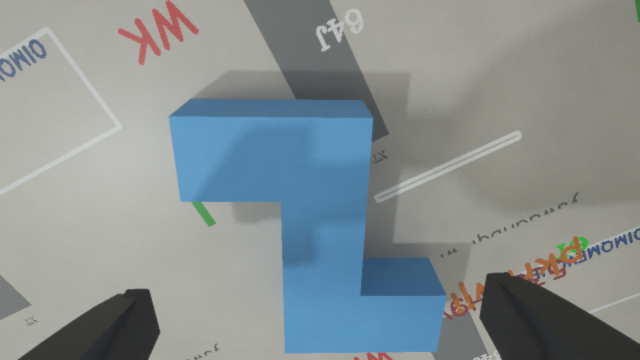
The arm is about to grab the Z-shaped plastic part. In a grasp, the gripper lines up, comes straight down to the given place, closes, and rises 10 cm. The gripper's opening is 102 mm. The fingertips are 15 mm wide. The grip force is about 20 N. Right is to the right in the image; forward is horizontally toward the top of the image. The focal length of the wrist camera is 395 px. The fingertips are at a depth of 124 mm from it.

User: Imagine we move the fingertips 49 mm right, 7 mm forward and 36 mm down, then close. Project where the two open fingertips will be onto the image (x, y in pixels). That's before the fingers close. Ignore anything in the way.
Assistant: [310, 228] and [569, 217]

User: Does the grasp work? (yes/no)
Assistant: no
